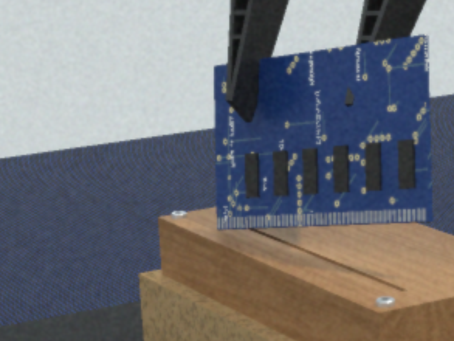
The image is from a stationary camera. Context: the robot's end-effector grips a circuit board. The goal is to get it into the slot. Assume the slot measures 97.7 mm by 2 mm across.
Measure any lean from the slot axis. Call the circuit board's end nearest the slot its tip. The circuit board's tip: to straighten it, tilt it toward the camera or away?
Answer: Away, by 15°.
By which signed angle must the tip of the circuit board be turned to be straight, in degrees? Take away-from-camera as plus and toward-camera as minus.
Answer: +15°
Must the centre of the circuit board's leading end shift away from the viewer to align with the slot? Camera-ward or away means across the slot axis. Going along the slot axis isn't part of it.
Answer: no
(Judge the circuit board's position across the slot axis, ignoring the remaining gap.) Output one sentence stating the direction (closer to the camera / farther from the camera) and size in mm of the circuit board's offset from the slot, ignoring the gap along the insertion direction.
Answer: The circuit board is 3.4 mm farther from the camera.
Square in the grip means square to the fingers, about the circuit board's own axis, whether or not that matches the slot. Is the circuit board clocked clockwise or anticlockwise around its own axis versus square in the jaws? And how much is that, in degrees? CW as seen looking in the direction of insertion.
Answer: clockwise, 23 degrees
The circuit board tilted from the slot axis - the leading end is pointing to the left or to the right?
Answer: left
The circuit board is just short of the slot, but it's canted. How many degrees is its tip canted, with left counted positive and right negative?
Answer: +2°
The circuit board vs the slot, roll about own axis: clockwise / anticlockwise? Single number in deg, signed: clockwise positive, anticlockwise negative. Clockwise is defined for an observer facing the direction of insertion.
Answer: -14
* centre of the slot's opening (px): [320, 256]
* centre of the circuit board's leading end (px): [317, 226]
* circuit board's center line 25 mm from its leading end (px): [315, 146]
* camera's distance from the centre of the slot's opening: 54.3 cm
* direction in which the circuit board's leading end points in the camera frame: [0.02, 1.00, -0.04]
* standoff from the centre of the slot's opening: 9.0 mm
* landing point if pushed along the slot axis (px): [319, 254]
